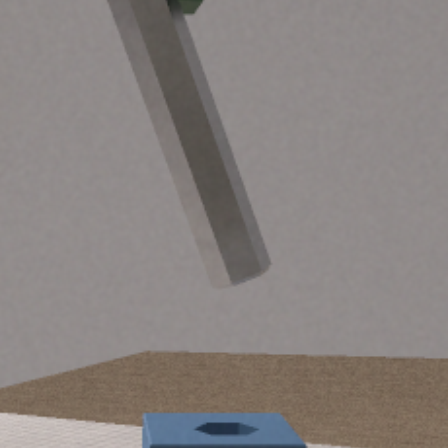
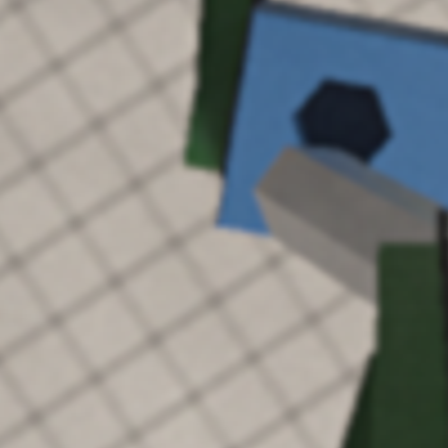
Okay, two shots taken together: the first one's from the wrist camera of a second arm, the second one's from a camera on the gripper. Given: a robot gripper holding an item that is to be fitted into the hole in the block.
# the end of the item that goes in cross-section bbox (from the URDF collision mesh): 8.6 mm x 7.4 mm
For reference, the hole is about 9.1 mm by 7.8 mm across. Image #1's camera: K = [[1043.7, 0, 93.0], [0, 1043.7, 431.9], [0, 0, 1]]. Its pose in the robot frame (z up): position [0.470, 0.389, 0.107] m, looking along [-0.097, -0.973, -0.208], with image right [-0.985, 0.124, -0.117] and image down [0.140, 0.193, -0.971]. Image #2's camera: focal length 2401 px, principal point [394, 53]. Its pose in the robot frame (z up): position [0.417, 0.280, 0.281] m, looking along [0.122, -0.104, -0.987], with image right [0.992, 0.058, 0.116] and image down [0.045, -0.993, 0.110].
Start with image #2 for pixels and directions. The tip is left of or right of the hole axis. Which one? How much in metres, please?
Left, 0.0028 m
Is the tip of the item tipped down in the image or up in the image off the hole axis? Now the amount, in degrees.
Up, 4 deg
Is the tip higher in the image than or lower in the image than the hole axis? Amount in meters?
Lower, 0.0032 m
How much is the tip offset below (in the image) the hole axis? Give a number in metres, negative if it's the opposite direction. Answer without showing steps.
0.0032
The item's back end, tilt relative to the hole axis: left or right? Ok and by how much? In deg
Right, 21 deg
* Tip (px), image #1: [243, 279]
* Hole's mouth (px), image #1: [226, 429]
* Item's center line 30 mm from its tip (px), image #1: [165, 62]
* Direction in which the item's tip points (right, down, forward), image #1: [0.37, 0.91, 0.20]
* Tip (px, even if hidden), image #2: [302, 192]
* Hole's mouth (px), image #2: [342, 126]
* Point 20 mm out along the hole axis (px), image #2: [337, 152]
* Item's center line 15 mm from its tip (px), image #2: [370, 232]
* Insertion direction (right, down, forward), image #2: [0.00, -0.07, 1.00]
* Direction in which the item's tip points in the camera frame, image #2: [-0.36, -0.14, 0.92]
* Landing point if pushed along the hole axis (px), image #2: [310, 162]
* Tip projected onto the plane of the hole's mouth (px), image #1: [238, 423]
